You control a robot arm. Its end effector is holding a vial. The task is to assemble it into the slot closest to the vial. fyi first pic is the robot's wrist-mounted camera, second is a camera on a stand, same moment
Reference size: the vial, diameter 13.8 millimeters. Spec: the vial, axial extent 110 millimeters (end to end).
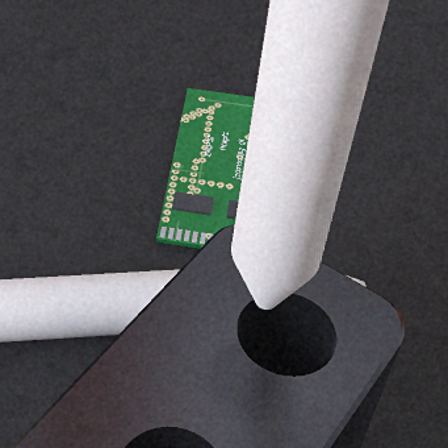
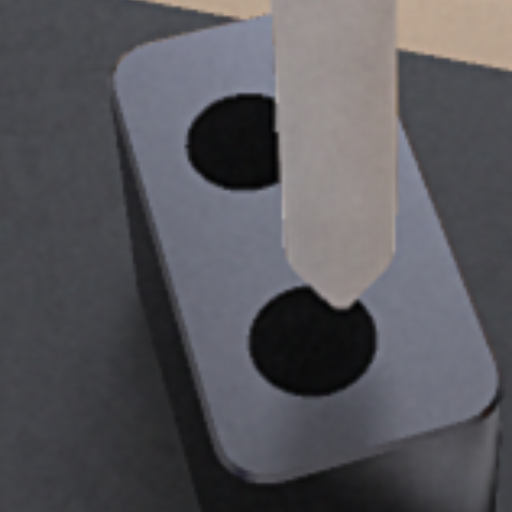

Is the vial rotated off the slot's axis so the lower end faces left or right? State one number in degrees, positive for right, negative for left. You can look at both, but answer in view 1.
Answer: 0
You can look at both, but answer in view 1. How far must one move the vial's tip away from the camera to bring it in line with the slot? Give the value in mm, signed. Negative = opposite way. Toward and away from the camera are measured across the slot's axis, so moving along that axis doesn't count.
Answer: -0.4
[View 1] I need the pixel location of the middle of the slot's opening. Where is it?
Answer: (286, 332)
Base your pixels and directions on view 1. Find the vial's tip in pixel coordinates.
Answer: (265, 300)
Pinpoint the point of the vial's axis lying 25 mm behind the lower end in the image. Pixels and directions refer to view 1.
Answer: (287, 197)
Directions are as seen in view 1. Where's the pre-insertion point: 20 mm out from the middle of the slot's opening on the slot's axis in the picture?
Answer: (305, 256)
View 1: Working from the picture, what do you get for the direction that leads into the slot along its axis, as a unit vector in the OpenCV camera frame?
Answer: [-0.03, 0.72, 0.69]
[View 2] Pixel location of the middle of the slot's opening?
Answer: (312, 340)
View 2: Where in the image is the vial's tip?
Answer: (341, 296)
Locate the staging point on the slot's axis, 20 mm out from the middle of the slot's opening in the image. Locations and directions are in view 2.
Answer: (309, 254)
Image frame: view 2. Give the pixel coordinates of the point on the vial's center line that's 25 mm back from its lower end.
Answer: (338, 184)
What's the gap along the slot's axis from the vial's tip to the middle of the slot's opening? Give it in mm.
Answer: 6.5 mm
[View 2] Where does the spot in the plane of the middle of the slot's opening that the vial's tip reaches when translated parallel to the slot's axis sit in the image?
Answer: (342, 323)
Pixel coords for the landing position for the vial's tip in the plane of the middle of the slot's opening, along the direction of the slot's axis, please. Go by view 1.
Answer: (260, 324)
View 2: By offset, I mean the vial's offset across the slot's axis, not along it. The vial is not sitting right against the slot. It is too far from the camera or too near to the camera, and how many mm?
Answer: Too far from the camera, by 2.3 mm.
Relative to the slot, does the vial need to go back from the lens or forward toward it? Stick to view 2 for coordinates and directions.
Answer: Forward toward the lens, 2.3 mm.
